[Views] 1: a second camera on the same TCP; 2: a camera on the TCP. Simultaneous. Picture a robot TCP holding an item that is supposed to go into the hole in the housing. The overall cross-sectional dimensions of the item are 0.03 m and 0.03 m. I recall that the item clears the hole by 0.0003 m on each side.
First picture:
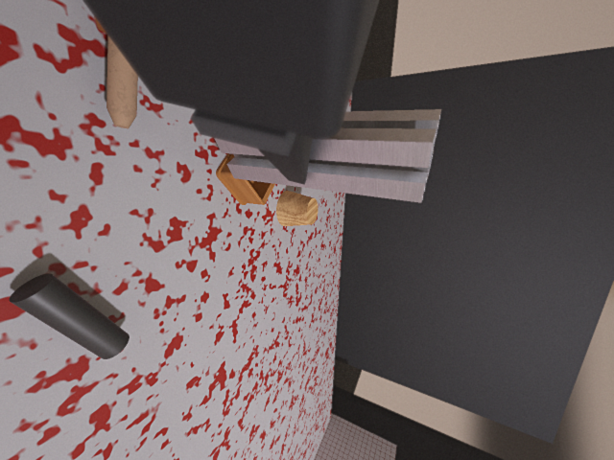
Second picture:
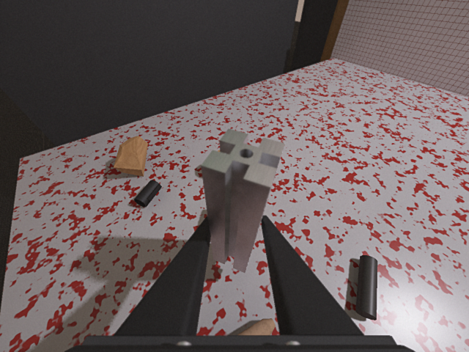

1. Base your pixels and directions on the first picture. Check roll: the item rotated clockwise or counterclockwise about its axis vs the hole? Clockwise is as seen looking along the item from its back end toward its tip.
Clockwise
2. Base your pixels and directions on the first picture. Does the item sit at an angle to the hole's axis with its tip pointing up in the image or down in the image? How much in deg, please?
Up, 3 degrees
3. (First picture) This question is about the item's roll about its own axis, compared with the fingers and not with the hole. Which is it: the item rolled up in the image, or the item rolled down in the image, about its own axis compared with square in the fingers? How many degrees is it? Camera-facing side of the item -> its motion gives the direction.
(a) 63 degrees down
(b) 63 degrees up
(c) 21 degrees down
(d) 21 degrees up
d
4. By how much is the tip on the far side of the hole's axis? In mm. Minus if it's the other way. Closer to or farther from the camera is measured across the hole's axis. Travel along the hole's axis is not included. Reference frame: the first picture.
-32.5
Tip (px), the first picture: (238, 146)
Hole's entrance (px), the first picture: (263, 173)
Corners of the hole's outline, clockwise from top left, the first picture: (262, 145), (277, 173), (264, 200), (245, 174)
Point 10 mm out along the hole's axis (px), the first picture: (273, 174)
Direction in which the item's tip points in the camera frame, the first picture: [-0.88, -0.19, 0.43]
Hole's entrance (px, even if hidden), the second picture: (231, 216)
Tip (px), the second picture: (234, 250)
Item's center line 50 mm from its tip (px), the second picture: (237, 224)
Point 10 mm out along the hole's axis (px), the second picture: (230, 211)
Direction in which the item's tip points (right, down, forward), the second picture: [-0.04, 0.67, 0.74]
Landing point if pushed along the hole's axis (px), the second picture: (234, 251)
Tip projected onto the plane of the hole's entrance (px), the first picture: (233, 146)
